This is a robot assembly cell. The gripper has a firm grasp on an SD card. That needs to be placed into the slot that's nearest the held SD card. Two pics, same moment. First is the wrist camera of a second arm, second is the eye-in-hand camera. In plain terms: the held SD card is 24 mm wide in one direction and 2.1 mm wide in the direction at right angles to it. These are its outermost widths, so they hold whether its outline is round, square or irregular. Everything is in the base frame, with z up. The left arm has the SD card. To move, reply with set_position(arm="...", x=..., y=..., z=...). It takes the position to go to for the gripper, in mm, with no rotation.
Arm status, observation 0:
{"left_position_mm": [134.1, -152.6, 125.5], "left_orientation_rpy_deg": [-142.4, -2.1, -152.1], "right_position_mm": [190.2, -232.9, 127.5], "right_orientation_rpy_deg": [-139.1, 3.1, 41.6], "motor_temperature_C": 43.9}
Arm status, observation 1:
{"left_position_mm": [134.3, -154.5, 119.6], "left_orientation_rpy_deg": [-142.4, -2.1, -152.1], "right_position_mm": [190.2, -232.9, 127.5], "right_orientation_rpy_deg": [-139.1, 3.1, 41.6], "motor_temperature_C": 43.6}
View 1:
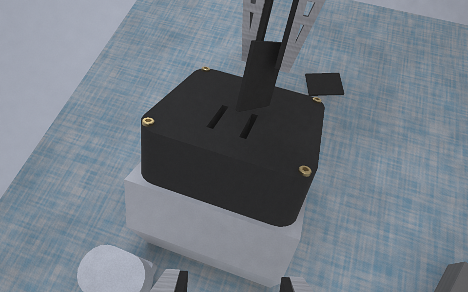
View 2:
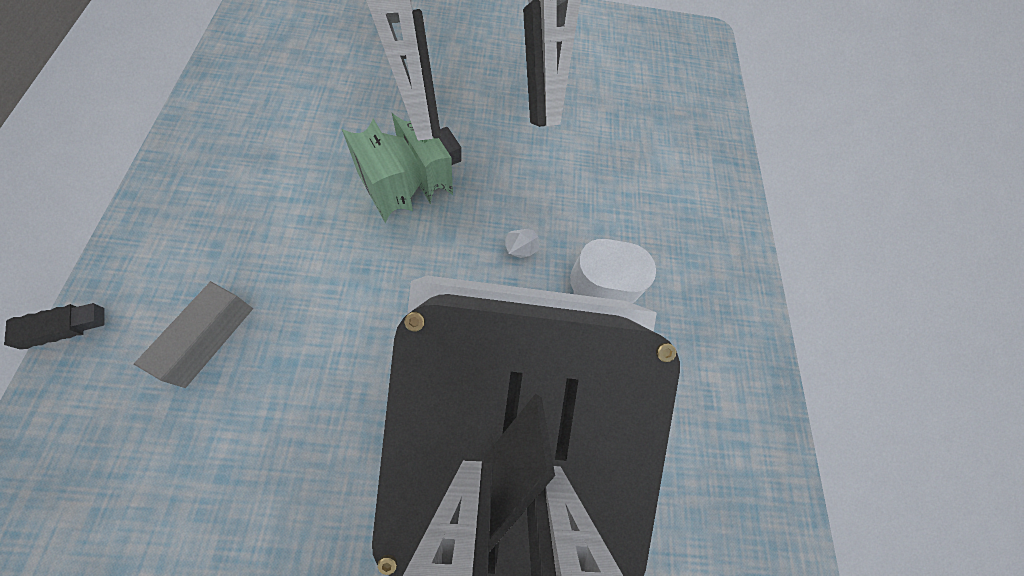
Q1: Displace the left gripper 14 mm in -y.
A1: set_position(arm="left", x=134.3, y=-168.5, z=119.6)
